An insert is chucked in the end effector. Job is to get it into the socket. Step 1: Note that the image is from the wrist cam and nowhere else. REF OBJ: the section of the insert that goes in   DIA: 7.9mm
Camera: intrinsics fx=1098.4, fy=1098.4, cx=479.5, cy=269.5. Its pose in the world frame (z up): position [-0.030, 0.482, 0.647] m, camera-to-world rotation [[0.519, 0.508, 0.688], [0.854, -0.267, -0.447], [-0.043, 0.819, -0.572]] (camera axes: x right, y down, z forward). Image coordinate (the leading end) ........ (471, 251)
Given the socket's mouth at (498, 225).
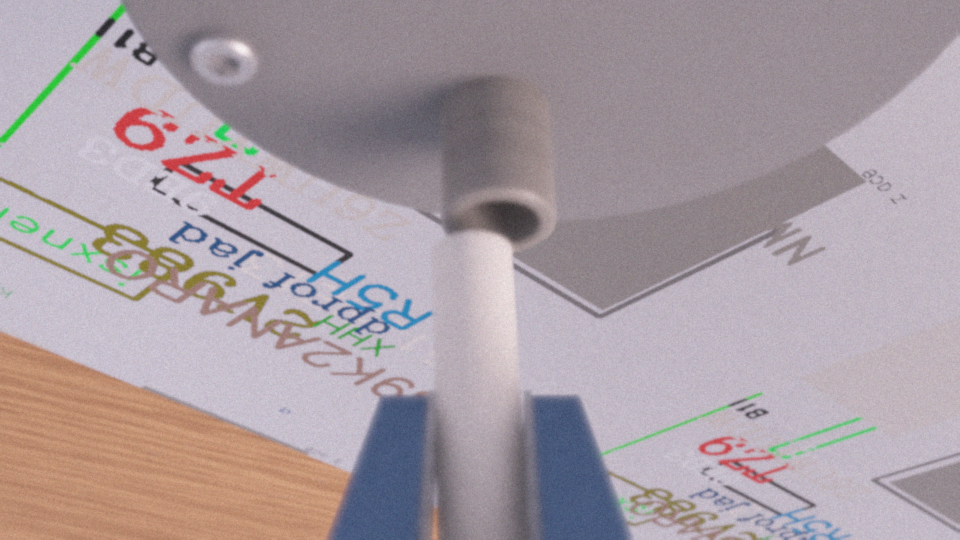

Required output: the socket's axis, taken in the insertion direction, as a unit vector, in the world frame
[-0.08, -0.02, -1.00]

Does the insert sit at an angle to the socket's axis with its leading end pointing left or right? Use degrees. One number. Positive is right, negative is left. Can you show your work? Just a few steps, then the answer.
Leading end at (471, 251)
20 mm back along its center line: (479, 446)
If it were straight, that would be at (474, 442)
The difference has a component of 4.7 px right
At about 11.27 px/mm, that's 4.7 / 11.27 = 0.4 mm
Its back end leans asin(0.4 / 20) = 1° that way, so its leading end points left
Final answer: -1

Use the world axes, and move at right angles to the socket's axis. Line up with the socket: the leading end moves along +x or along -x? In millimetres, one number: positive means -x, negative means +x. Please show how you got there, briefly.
Move right ≈ 2.7 mm, along [0.50, 0.86, -0.06]
Move farther from the camera ≈ -0.7 mm, along [0.86, -0.51, -0.06]
x: 2.7 × 0.5 + -0.7 × 0.86 = 0.7 mm
Final answer: -0.7

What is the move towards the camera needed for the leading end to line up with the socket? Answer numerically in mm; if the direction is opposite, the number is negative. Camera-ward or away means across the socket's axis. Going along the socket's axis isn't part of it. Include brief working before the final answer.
Leading end at (471, 251), socket at (498, 225)
Gap along the axis ≈ 2.6 mm
Pushed straight in, it lands at (471, 230)
Its miss has a component of 4.1 px farther from the camera
Scale that way ≈ 5.65 px/mm
Offset = 4.1 / 5.65 = 0.7 mm
Final answer: 0.7

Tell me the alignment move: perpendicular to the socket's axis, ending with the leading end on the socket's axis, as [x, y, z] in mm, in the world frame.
[0.7, 2.7, -0.1]

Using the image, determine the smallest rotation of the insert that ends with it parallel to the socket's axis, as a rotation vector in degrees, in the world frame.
[0, -3, 0]

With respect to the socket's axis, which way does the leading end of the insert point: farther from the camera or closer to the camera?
closer

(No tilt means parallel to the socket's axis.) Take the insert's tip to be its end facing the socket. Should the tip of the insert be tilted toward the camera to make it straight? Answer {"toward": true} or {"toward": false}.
{"toward": false}
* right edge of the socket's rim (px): (539, 224)
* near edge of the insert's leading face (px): (470, 231)
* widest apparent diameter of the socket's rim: 82 px
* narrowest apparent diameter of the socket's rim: 46 px
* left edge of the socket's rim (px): (457, 226)
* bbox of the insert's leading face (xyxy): [431, 231, 511, 271]
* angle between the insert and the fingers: 30°
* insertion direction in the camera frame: [-0.02, -0.85, 0.53]
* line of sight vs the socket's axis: 56°
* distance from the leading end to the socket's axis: 2.8 mm
